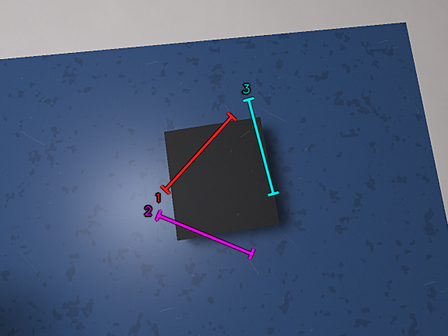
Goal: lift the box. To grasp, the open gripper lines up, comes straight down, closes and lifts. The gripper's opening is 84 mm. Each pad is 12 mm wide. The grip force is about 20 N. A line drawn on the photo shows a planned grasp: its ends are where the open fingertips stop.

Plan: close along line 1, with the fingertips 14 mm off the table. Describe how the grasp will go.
It slips out as the fingers close.
